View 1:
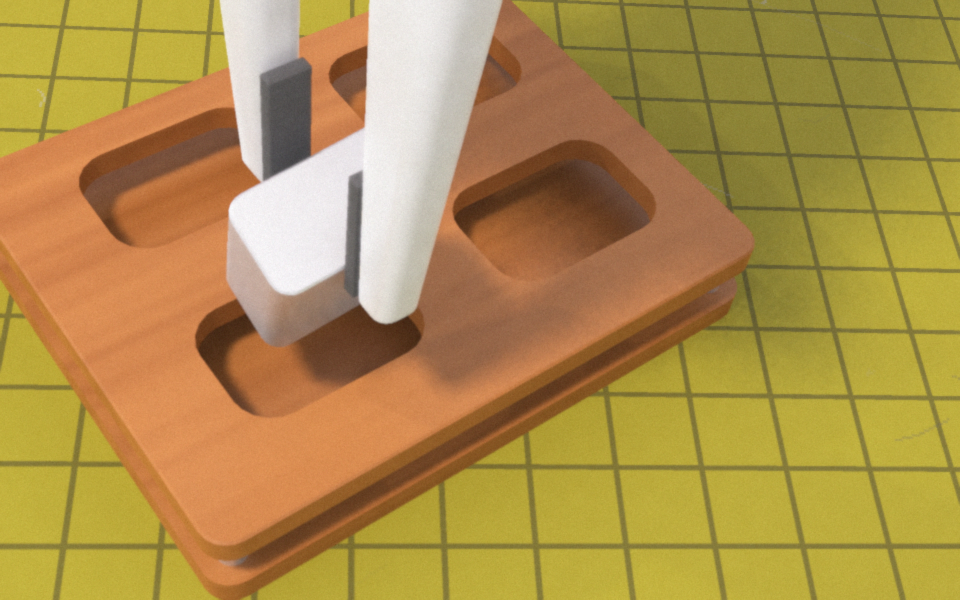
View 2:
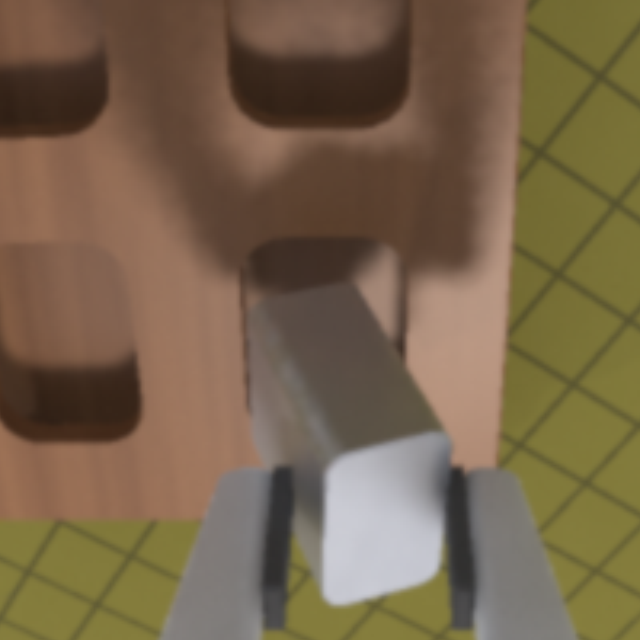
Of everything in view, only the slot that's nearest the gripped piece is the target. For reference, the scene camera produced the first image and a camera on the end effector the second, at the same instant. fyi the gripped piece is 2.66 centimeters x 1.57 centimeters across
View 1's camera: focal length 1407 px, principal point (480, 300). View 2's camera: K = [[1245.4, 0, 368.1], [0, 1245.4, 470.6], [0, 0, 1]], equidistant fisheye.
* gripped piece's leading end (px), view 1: (319, 269)
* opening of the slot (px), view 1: (311, 330)
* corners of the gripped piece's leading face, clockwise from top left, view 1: (218, 269), (365, 188), (418, 270), (272, 355)
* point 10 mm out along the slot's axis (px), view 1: (311, 291)
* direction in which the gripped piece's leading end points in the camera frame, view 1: [-0.18, 0.26, 0.95]
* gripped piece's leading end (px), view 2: (304, 367)
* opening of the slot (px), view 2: (324, 345)
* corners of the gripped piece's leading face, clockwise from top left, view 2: (244, 300), (361, 276), (356, 426), (252, 451)
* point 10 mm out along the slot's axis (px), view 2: (322, 382)
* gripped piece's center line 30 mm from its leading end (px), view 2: (385, 522)
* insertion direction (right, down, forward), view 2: [0.00, -0.59, 0.81]
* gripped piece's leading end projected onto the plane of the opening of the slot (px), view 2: (307, 327)
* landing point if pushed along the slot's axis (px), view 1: (318, 312)

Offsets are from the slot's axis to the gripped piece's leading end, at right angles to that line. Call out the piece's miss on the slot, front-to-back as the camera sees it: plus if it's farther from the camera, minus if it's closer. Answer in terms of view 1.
+3.6 mm

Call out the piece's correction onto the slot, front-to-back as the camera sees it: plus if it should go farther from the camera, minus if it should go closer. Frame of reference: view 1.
-3.6 mm

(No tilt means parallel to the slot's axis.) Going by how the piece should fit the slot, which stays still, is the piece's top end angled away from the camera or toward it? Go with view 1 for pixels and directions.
The top end is angled 22 degrees toward the camera.

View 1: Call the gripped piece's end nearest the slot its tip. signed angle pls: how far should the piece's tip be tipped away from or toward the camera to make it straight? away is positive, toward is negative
-22°

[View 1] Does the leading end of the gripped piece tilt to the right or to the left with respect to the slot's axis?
left
